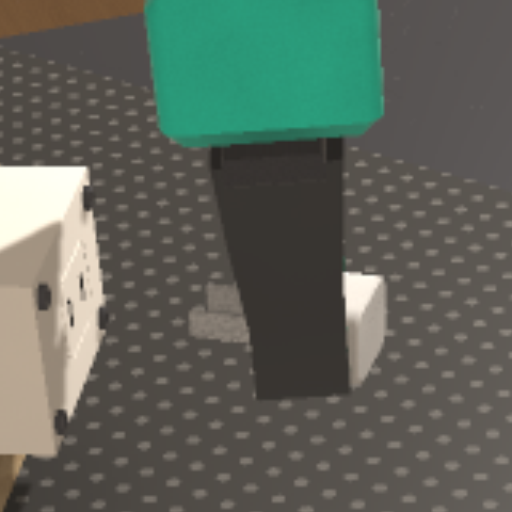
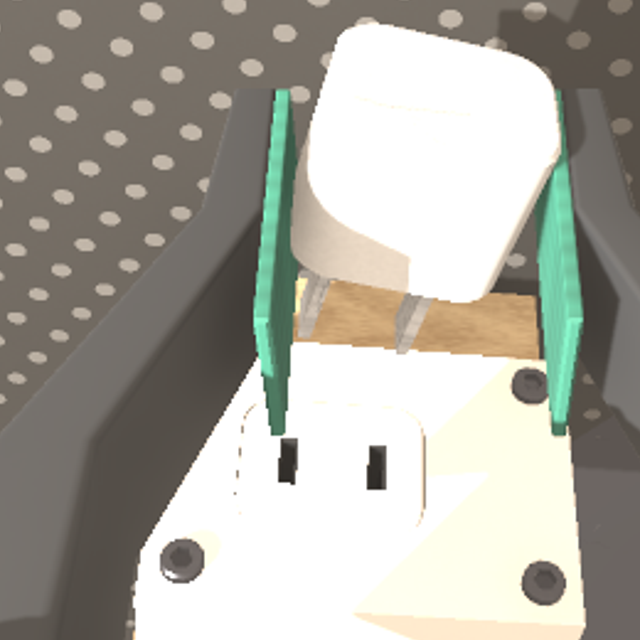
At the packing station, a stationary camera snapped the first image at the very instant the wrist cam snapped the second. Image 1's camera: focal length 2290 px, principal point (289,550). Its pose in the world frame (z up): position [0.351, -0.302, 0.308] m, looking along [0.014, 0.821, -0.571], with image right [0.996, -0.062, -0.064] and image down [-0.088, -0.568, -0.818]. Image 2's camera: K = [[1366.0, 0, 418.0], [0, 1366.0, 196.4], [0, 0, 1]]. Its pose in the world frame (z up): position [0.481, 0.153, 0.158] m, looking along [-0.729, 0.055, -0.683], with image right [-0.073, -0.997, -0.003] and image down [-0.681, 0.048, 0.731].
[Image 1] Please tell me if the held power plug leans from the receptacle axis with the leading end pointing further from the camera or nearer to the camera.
further
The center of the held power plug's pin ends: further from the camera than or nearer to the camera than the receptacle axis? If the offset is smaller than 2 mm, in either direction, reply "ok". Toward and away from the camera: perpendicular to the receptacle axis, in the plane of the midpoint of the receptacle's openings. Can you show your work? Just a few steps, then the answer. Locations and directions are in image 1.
Image 1: leading end at (198,309), receptacle at (76,300)
Image 2: leading end at (352,328), receptacle at (332,463)
Let g be the gap along the axis, d the offset away from image 1's camera, and s the offset downward in image 1
s ≈ 2.0 mm
In image 1 it looks 28.4 mm out along the axis: 0.97 g + 0.24 d = 28.4
In image 2 it looks 0.1 mm across the axis (right is positive): -0.91 d + 0.42 s = 0.1
Solving: g = 29.1 mm, d = 0.8 mm
So: ok
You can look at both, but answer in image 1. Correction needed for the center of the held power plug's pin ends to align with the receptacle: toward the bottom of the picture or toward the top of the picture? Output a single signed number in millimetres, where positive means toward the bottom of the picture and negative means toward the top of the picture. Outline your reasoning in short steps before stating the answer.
Leading end at (198,309), receptacle at (76,300)
Gap along the axis ≈ 29.0 mm
Pushed straight in, it lands at (77,308)
Its miss has a component of 8.5 px toward the bottom of the picture
Scale that way ≈ 4.27 px/mm
Offset = 8.5 / 4.27 = 2.0 mm
So: -2.0
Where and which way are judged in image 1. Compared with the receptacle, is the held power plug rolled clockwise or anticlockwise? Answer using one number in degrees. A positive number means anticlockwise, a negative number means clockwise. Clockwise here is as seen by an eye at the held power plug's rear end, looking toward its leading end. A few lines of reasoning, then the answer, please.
Across its leading end, its midline runs from (197,297) to (199,321)
Matched to the receptacle, that would run from (197,297) to (199,321)
So it's rolled about 0°
So: 0
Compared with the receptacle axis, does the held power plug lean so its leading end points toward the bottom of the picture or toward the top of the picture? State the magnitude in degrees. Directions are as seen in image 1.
up, 6 deg
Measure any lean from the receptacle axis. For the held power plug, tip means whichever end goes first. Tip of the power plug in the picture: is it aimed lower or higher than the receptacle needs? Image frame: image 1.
higher
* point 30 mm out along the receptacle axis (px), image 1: (201,301)
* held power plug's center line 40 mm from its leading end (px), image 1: (363,329)
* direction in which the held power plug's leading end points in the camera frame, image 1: [-0.96, -0.14, 0.26]
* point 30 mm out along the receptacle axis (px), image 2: (350,337)
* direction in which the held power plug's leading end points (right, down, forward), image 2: [-0.28, 0.67, 0.68]
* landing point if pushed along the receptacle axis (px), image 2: (335,451)
